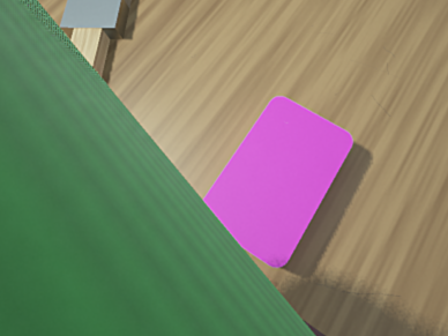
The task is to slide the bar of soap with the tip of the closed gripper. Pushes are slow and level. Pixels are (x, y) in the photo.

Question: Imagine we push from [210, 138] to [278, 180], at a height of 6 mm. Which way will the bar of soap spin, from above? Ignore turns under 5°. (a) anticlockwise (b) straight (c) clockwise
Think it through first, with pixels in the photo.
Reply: In the photo, it goes mostly right.
The center of mass is at [278, 178].
The push's line passes through the center of mass.
Pushing right, through the center of mass, slides it with almost no turn.
Answer: b
